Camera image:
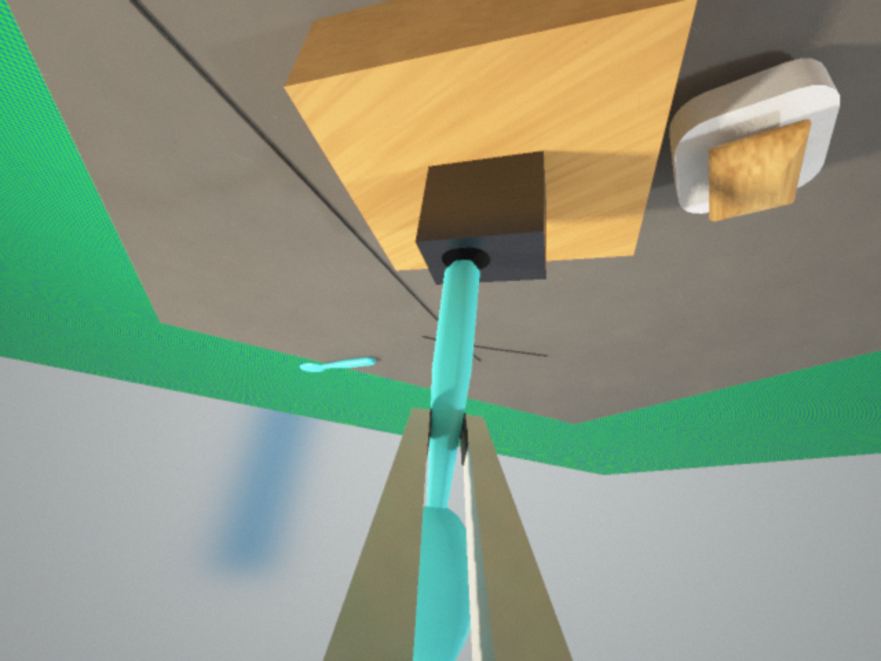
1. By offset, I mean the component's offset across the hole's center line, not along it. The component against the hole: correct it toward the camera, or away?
away

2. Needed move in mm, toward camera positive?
-2.0 mm

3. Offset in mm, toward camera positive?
2.0 mm

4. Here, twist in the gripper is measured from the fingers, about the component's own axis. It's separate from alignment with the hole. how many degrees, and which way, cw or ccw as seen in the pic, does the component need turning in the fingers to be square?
21° cw

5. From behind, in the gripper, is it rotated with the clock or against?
against

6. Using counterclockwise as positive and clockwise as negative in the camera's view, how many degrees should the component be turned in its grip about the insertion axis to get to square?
-21°
